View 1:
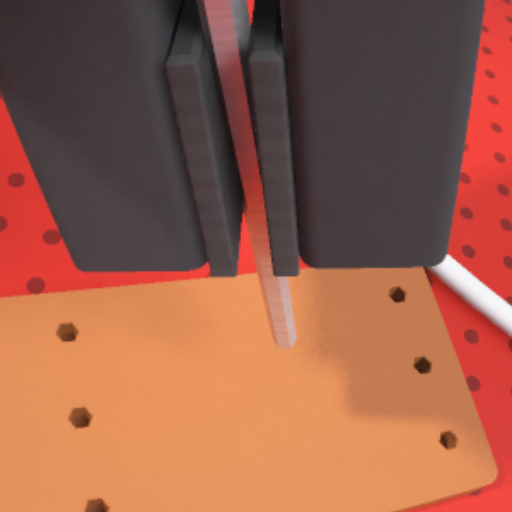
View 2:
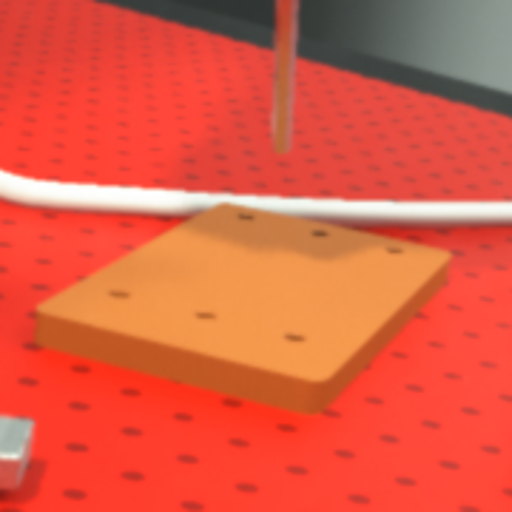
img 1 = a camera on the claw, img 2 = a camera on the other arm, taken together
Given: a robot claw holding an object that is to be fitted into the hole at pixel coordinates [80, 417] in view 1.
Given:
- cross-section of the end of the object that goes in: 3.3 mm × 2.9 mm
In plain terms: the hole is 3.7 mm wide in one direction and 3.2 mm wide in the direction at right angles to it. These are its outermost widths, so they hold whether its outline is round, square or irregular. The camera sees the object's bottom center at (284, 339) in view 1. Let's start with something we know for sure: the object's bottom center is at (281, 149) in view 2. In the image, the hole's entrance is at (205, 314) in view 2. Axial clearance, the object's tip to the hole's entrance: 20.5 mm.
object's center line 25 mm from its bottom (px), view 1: (268, 255)
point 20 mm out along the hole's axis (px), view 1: (82, 367)
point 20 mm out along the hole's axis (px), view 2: (223, 184)
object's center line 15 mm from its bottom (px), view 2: (284, 63)
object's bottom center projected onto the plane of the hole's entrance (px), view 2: (261, 273)
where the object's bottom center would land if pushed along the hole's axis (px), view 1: (251, 391)

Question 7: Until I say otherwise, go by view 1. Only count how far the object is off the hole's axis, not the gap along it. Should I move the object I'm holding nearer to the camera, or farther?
I should move it nearer.

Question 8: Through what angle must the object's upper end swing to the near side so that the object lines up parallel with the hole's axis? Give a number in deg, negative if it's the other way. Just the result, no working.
-10

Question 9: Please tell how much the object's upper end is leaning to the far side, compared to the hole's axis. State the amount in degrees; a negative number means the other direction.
-10

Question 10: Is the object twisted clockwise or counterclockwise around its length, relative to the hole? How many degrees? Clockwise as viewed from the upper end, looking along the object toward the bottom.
16° clockwise
